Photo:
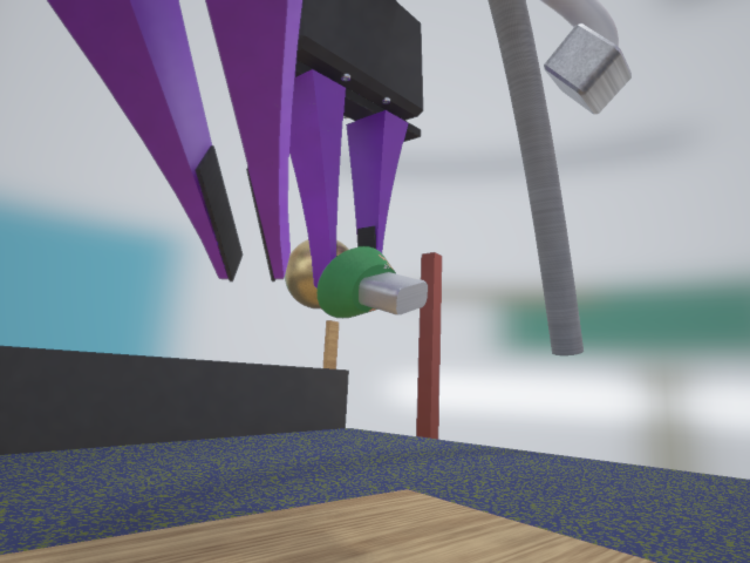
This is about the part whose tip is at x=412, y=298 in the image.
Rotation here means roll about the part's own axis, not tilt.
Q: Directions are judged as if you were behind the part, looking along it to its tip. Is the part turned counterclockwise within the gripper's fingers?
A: No

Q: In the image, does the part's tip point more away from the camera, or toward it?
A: Toward

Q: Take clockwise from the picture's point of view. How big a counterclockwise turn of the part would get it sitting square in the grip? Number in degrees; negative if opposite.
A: -11.9

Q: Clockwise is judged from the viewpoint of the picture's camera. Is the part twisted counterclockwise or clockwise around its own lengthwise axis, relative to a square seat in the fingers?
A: Counterclockwise
